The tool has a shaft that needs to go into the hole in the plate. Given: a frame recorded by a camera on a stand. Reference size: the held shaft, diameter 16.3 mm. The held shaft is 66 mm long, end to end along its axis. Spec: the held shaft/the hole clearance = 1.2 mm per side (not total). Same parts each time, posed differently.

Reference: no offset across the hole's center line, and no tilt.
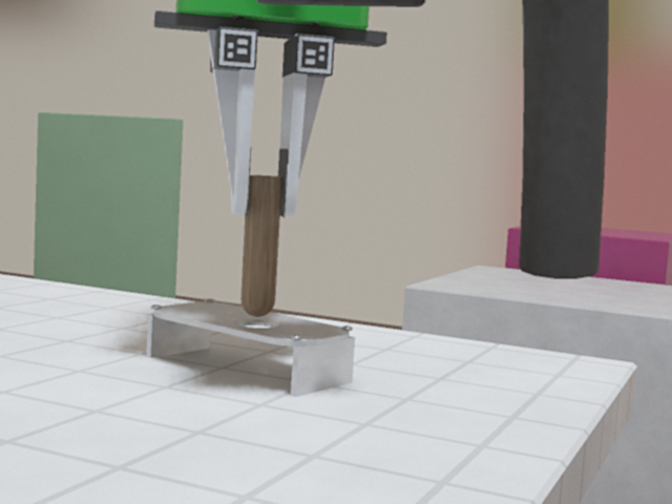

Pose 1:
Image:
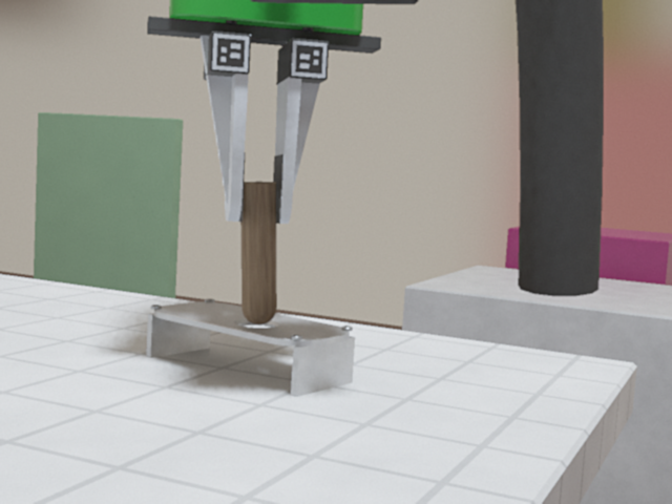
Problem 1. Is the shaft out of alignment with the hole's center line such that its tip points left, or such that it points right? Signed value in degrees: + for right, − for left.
3
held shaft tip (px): [259, 324]
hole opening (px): [256, 323]
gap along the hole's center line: 0.3 mm

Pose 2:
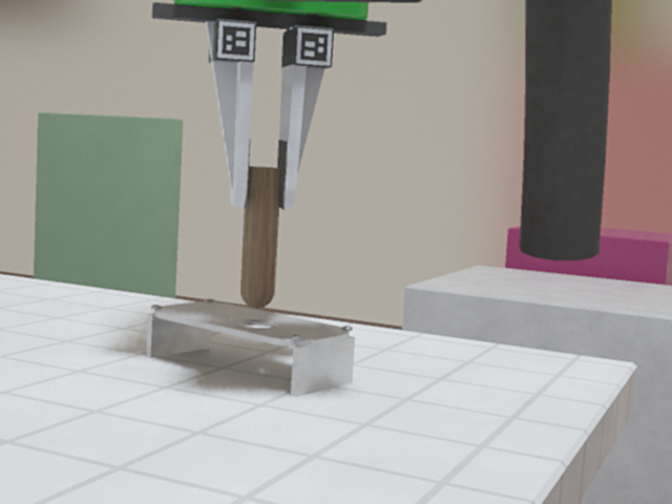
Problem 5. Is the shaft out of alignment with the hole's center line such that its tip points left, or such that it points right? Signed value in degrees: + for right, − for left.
0
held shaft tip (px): [256, 307]
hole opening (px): [256, 323]
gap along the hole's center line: 7.0 mm

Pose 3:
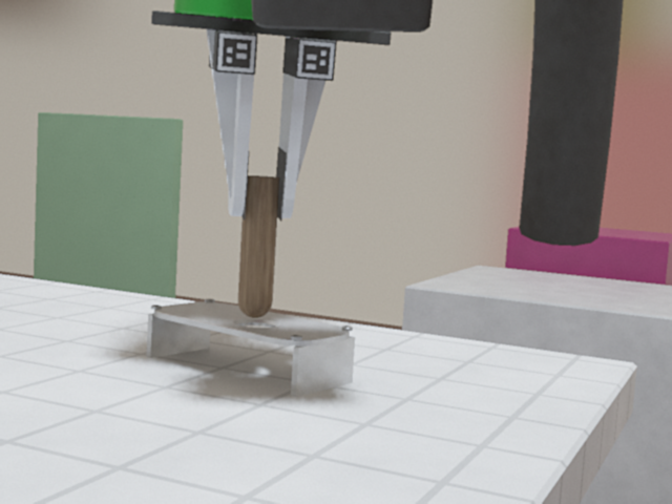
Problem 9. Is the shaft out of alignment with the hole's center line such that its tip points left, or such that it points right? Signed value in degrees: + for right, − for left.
0
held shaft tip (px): [254, 317]
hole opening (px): [256, 323]
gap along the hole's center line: 2.9 mm

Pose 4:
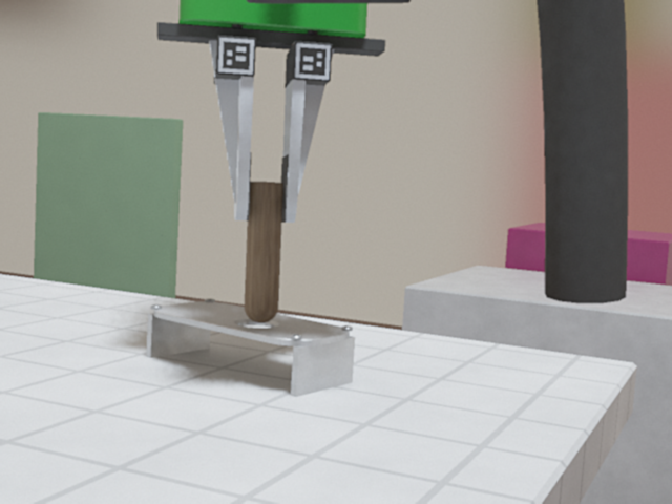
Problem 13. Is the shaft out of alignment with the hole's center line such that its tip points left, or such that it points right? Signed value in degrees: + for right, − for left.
1
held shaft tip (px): [260, 323]
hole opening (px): [256, 323]
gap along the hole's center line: 0.3 mm

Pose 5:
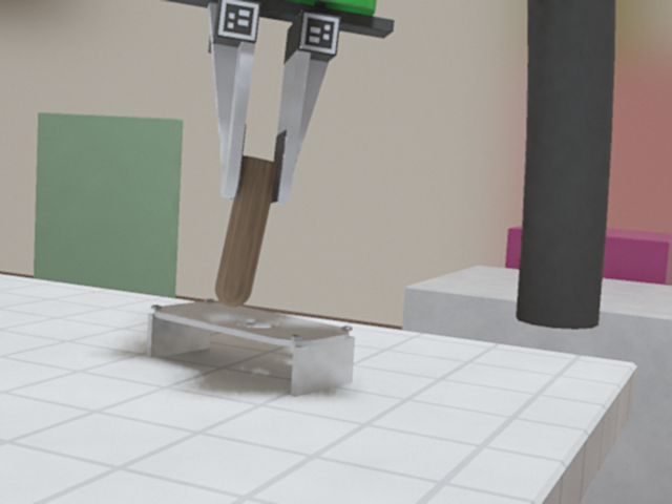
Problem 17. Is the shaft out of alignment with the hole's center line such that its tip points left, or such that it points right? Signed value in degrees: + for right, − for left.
-9
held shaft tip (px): [229, 306]
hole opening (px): [256, 323]
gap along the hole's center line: 11.7 mm

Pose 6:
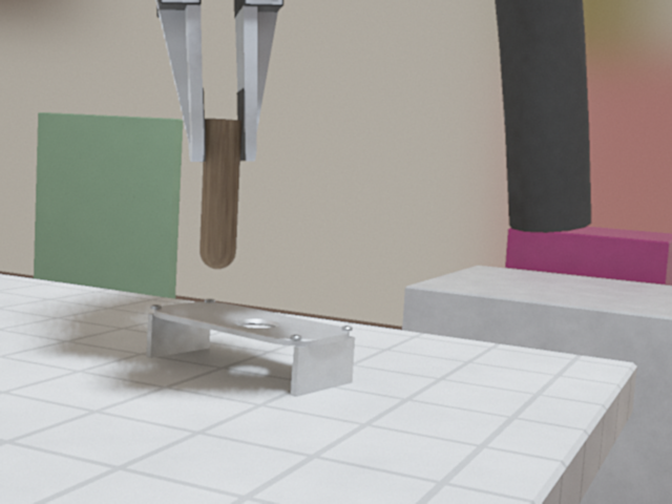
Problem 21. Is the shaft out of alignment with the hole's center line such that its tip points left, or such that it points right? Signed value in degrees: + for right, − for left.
0
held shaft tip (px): [217, 269]
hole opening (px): [256, 323]
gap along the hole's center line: 27.0 mm

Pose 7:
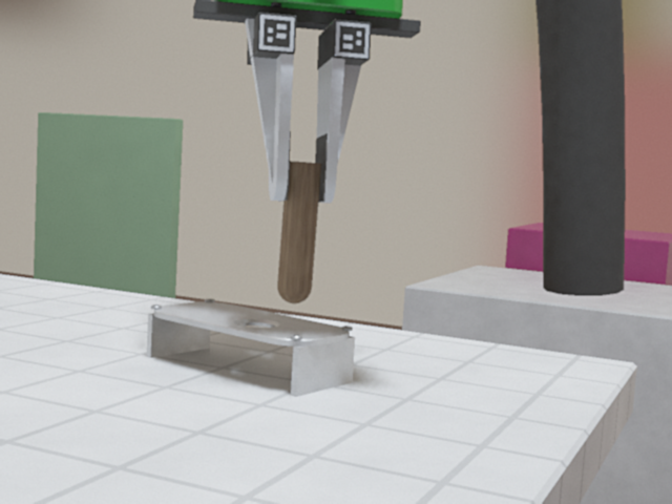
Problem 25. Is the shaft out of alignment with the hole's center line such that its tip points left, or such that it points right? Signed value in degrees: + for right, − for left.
-1
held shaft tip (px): [293, 303]
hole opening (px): [256, 323]
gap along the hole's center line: 10.4 mm
